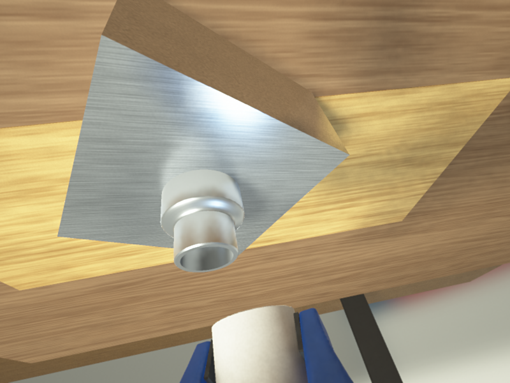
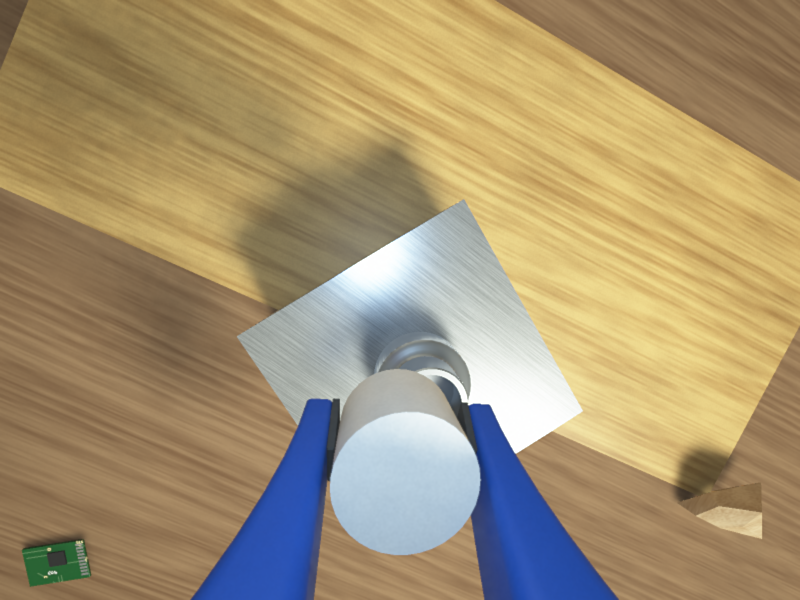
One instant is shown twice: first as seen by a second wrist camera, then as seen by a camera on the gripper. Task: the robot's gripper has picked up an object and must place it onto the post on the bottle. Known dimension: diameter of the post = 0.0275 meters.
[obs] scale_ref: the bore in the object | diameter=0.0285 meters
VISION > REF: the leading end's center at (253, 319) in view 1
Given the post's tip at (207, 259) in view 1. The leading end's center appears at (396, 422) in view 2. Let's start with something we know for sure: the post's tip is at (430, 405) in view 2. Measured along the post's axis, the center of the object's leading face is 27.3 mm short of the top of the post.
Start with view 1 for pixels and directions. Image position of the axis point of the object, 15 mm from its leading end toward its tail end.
(262, 367)
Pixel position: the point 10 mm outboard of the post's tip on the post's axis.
(209, 282)
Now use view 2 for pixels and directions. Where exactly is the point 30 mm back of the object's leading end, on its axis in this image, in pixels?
(406, 483)
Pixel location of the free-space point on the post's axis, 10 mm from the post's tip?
(435, 417)
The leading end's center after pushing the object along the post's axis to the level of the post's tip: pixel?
(391, 389)
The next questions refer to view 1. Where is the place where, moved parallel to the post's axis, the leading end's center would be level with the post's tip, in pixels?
(242, 252)
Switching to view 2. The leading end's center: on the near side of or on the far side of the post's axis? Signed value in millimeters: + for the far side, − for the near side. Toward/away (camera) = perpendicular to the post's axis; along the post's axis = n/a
-10
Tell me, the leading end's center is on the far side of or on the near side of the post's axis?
Near side
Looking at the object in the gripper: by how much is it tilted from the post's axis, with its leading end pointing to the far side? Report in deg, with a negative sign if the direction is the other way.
0
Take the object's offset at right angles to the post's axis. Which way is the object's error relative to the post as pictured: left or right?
Left
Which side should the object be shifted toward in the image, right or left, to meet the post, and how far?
Right, 12 mm
